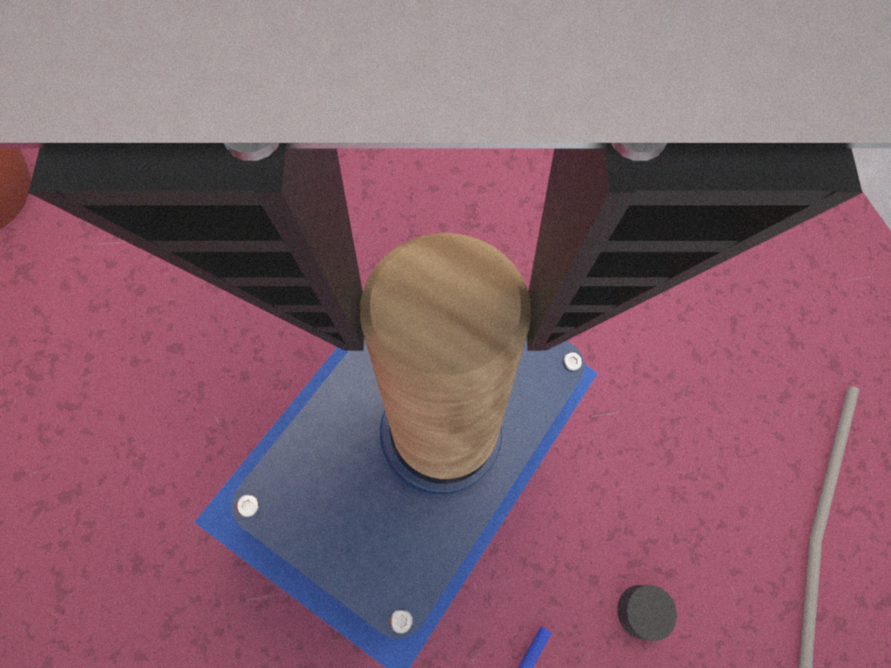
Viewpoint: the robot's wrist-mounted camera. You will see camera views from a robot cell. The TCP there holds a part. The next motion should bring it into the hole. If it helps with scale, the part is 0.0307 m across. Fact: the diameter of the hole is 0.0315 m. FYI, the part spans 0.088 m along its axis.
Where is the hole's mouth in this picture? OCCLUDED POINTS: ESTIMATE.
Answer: (442, 429)
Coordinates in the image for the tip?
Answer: (445, 427)
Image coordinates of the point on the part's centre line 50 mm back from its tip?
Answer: (445, 371)
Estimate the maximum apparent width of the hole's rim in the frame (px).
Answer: 107 px
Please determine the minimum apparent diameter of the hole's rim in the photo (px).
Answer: 103 px
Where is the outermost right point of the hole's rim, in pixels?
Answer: (494, 431)
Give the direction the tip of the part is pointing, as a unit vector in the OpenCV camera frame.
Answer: [0.00, 0.37, 0.93]
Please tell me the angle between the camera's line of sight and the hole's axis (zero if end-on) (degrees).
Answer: 14 degrees
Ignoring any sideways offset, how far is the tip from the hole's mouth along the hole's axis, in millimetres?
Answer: Unclear from nearly end-on: probably 0 to 13 mm. A look from the side would settle it.
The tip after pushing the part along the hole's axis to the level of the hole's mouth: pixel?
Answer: (443, 429)
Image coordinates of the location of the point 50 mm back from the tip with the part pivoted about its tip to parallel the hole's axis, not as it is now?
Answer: (483, 384)
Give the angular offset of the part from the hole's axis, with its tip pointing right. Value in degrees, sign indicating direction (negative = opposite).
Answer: 10
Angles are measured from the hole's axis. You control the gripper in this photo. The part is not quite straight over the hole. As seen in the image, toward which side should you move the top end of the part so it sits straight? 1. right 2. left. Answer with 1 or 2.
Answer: 1
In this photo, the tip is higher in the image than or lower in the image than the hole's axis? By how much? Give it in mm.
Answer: 0.0 mm
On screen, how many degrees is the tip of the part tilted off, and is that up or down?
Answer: 3°, down
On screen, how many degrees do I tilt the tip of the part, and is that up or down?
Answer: 3°, up
